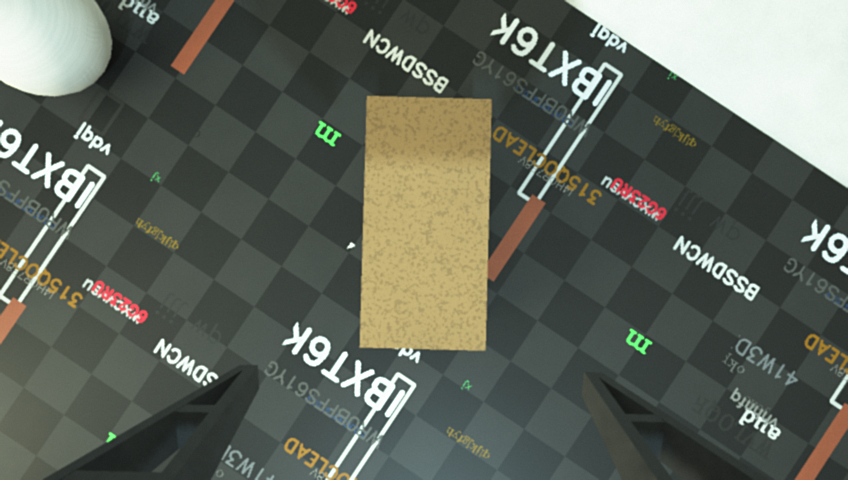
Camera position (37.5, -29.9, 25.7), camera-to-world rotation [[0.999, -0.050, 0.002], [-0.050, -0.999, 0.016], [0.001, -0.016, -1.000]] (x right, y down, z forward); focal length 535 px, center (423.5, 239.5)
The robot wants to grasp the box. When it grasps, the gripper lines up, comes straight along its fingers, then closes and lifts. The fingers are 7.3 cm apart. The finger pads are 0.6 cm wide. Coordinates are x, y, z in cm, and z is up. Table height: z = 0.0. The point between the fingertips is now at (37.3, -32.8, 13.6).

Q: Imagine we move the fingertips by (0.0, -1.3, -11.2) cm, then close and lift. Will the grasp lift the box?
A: No.

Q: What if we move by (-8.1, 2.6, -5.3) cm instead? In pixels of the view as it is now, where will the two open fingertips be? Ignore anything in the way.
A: (56, 269) and (281, 274)

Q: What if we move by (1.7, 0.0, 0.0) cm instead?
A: (332, 373) and (656, 380)

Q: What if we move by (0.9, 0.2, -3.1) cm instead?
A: (324, 340) and (582, 345)
